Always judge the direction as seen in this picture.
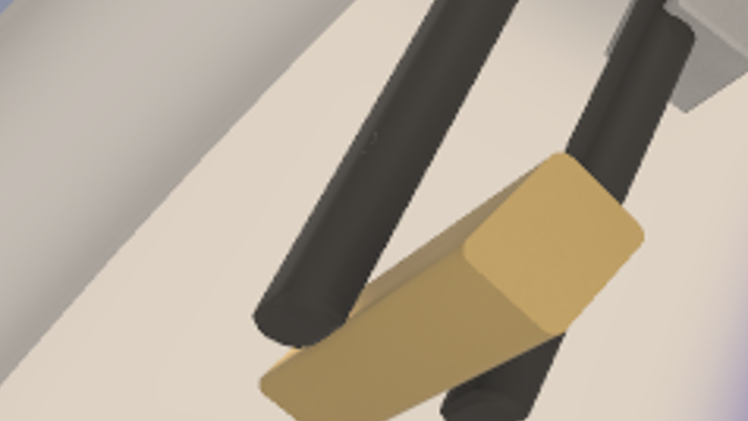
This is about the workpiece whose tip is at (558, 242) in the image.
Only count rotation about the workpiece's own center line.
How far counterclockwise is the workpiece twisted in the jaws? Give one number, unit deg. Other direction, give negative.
-15
